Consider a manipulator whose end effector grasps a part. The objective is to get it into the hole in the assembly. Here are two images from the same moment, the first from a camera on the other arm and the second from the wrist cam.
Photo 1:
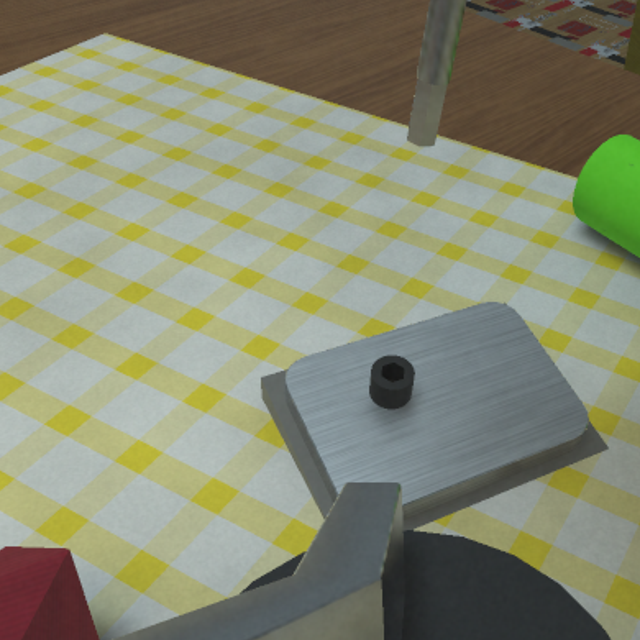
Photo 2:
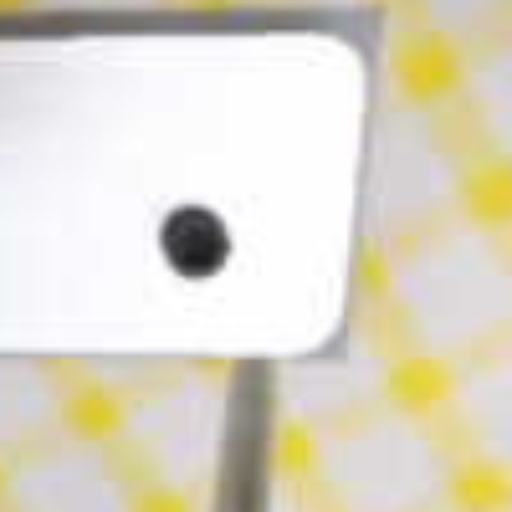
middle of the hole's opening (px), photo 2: [198, 248]
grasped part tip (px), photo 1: [420, 140]
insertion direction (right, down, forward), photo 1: [-0.14, 0.62, 0.77]
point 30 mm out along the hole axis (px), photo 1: [405, 270]
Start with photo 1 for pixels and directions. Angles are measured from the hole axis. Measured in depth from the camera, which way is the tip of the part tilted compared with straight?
Toward the camera
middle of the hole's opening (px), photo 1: [393, 372]
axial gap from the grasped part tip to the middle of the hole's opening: 58.1 mm
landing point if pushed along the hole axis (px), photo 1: [392, 372]
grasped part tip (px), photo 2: [255, 372]
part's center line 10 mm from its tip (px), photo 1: [433, 78]
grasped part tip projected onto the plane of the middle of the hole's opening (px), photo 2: [198, 248]
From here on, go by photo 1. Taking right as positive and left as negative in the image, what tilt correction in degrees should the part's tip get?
4°
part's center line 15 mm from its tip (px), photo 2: [248, 433]
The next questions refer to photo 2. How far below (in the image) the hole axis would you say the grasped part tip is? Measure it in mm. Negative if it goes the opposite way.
0.0
